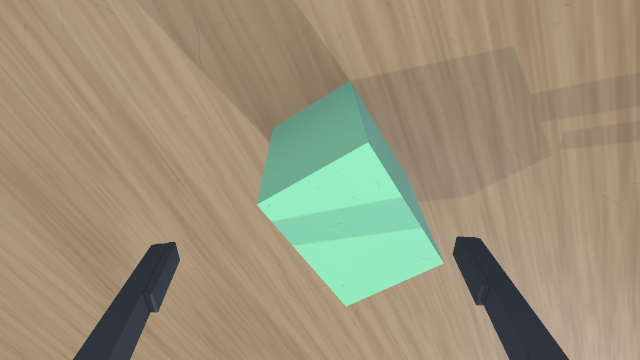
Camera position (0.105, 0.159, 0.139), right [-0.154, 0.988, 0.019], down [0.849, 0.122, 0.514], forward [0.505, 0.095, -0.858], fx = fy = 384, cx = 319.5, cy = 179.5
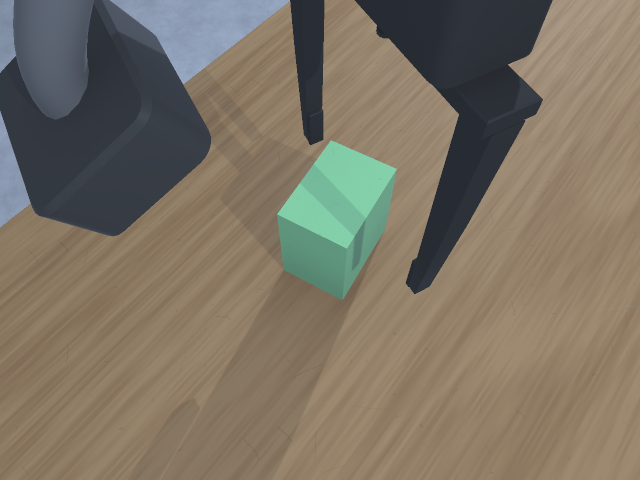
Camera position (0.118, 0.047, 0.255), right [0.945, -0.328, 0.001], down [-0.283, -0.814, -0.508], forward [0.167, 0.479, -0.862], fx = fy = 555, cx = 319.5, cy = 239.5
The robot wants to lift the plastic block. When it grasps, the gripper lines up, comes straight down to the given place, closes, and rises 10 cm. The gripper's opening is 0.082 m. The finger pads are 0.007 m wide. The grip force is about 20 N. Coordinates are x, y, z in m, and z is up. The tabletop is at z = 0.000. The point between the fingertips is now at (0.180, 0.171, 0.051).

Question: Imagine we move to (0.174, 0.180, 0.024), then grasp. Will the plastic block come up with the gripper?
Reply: Yes
